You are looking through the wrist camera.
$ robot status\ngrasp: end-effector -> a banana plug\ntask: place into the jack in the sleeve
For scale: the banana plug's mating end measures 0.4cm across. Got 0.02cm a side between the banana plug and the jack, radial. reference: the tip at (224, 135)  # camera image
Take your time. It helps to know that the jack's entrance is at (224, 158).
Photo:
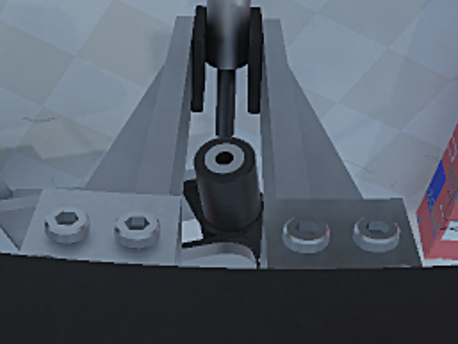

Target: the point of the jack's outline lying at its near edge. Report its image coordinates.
(225, 165)
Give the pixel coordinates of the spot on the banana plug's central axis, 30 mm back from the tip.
(228, 5)
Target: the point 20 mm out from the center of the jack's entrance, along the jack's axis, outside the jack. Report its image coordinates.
(214, 99)
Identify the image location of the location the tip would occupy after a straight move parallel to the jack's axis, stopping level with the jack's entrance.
(233, 189)
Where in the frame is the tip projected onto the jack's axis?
(215, 104)
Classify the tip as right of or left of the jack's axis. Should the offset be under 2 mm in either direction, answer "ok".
ok
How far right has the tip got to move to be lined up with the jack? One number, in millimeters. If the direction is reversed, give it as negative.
-1
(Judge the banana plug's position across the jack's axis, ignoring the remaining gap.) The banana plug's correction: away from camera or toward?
Away from the camera.
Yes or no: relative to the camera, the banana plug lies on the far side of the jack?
No
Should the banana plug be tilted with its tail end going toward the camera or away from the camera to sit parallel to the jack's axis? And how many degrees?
Toward, 15.3°
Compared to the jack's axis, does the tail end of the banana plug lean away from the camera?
Yes
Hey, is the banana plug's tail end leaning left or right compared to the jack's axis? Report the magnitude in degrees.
Right, 9.0°
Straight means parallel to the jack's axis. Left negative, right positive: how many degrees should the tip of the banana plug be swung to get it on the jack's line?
9.0°
